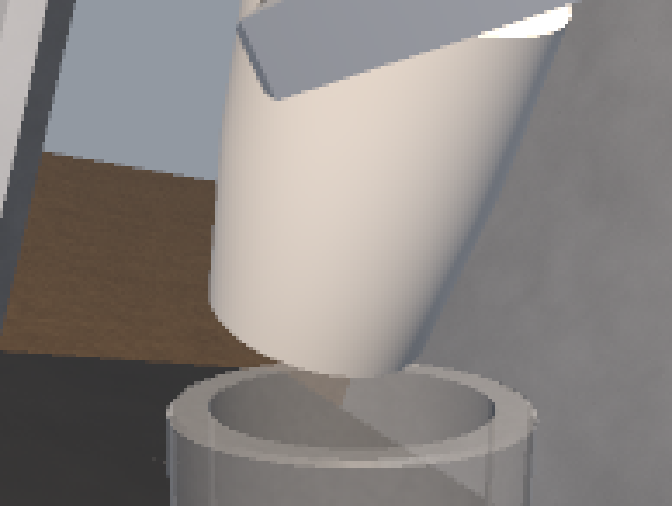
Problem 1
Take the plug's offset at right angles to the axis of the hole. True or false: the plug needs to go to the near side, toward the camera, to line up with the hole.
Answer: True
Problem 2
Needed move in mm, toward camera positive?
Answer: 6.1 mm
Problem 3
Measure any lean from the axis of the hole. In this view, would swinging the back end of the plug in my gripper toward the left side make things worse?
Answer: No
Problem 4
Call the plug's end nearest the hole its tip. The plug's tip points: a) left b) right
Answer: a
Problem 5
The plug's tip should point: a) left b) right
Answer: b
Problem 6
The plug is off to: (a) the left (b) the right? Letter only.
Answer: a
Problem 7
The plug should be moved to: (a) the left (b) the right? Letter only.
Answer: b
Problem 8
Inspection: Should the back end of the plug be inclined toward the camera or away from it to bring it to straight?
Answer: The back end should be inclined 16.2° away from the camera.
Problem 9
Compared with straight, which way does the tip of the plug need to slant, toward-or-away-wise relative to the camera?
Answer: Toward the camera
